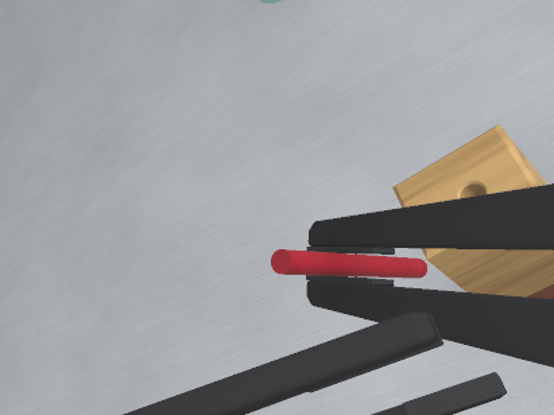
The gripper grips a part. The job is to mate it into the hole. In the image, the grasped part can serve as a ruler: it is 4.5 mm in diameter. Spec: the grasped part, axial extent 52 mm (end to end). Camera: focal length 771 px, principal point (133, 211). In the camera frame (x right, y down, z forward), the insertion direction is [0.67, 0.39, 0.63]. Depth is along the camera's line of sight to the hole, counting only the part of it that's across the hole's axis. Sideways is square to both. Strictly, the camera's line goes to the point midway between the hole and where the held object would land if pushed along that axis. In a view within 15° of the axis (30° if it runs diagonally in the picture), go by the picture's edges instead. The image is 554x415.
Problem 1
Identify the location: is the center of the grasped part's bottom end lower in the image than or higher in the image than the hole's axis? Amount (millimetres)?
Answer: lower, 20 mm
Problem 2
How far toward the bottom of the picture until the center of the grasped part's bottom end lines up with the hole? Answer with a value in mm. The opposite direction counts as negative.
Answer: -20
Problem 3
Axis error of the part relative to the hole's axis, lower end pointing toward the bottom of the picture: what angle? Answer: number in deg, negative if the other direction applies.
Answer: -14.5
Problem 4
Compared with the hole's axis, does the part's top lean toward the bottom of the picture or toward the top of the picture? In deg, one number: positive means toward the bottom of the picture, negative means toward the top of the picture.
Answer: 14.5
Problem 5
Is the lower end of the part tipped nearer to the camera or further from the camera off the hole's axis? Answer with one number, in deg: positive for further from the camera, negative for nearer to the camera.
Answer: 12.3
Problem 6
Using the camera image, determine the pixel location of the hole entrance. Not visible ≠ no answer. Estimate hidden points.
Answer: (471, 194)
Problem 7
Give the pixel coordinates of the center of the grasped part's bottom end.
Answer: (417, 268)
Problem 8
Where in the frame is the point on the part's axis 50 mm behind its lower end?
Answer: (287, 262)
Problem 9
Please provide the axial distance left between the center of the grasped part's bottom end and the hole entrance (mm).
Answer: 7 mm
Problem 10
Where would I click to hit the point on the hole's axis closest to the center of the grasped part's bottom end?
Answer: (458, 181)
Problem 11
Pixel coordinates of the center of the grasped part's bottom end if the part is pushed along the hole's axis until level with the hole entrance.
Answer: (431, 279)
